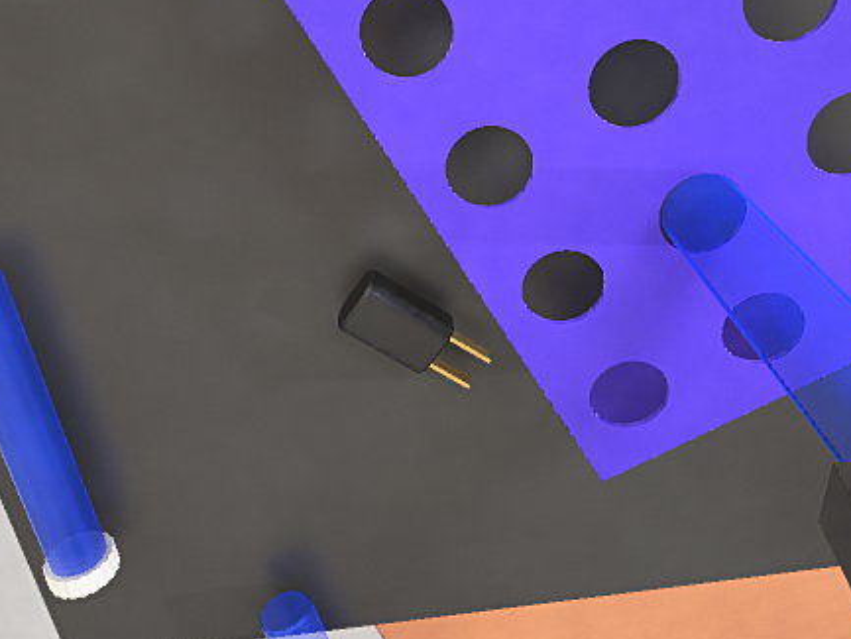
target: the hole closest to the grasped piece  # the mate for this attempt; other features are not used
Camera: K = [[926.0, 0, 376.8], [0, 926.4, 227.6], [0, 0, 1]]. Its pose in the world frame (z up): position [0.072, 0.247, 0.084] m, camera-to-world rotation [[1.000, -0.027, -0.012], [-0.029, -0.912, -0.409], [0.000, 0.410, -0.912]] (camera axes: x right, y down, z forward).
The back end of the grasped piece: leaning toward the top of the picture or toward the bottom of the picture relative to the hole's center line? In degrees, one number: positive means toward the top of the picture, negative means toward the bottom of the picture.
-2

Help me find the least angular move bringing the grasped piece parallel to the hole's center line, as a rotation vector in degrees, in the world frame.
[-2, -3, 0]

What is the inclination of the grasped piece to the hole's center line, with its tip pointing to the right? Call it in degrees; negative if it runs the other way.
-3

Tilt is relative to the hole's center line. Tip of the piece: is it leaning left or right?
Left.

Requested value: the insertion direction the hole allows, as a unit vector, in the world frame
[0.00, 0.00, -1.00]

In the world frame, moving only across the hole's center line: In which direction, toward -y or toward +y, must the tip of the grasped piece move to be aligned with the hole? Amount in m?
-y, 0.0017 m

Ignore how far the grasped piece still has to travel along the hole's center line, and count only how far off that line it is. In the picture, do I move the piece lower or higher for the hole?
Move it lower in the picture.

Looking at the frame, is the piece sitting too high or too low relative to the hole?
Too high
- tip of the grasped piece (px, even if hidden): [700, 209]
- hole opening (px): [702, 214]
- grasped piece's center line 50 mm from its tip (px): [782, 302]
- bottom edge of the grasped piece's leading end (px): [695, 242]
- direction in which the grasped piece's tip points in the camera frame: [-0.05, -0.43, 0.90]
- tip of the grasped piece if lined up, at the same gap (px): [703, 215]
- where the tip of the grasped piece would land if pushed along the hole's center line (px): [700, 208]
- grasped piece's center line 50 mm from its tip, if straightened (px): [772, 297]
